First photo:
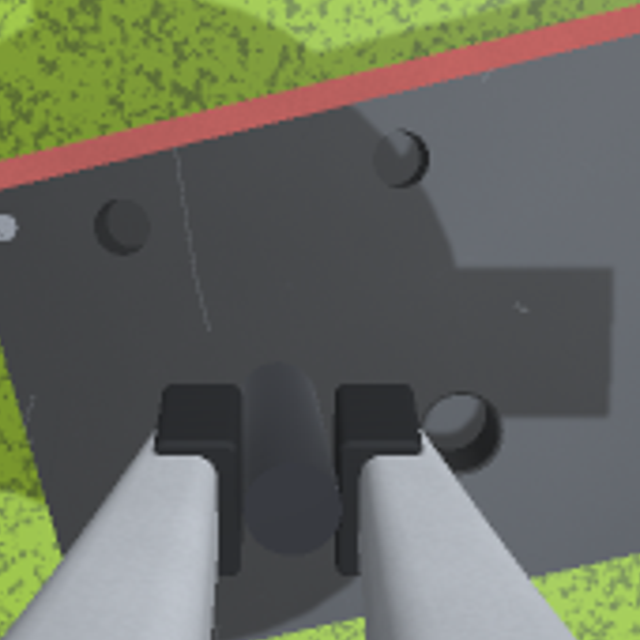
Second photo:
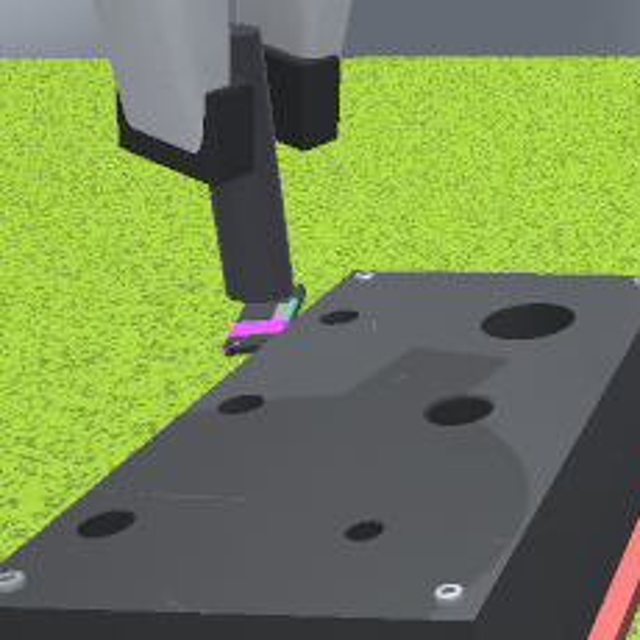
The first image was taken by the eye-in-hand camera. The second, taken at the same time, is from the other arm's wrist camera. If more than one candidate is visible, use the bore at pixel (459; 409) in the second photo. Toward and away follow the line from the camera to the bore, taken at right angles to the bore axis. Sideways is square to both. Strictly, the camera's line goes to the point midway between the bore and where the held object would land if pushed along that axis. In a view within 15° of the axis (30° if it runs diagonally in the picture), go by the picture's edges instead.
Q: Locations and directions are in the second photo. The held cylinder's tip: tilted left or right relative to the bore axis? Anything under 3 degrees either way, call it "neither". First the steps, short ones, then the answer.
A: Tip at (260, 291)
10 mm back along its center line: (252, 232)
If it were straight, that would be at (245, 232)
The difference has a component of 6.9 px right
At about 6.98 px/mm, that's 6.9 / 6.98 = 1.0 mm
Its rear end leans asin(1.0 / 10) = 6° that way, so its tip points left
=> Left

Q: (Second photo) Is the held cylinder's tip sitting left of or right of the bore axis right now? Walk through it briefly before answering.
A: Tip at (260, 291), bore at (459, 409)
Gap along the axis ≈ 33.8 mm
Pushed straight in, it lands at (308, 471)
Its miss has a component of 161.2 px left
Scale that way ≈ 5.84 px/mm
Offset = 161.2 / 5.84 = 27.6 mm
=> Left

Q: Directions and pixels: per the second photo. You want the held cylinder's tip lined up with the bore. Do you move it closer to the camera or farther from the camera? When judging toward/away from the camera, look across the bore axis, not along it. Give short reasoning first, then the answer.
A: The second photo: tip at (260, 291), bore at (459, 409)
The first photo: tip at (277, 399), bore at (460, 433)
Let g be the gap along the axis, d the offset away from the second photo's camera, and s the offset to the right in the second photo
s ≈ -27.6 mm
In the second photo it looks 23.9 mm out along the axis: 0.9 g + 0.43 d + 0.03 s = 23.9
In the first photo it looks -18.4 mm across the axis (right is positive): 0.98 d + 0.18 s = -18.4
Solving: g = 34.0 mm, d = -13.7 mm
=> Farther
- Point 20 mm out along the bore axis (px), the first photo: (477, 463)
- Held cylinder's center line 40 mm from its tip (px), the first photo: (292, 505)
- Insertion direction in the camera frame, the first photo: [-0.01, -0.22, 0.98]
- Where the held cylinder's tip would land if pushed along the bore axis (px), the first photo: (279, 359)
